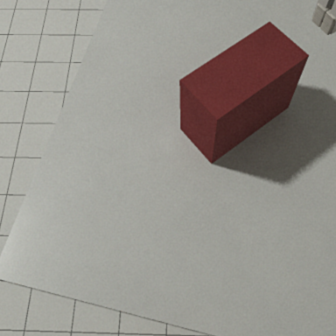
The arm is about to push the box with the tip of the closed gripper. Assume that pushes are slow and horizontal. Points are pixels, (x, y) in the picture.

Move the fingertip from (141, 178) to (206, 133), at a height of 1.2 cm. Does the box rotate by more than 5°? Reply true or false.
false
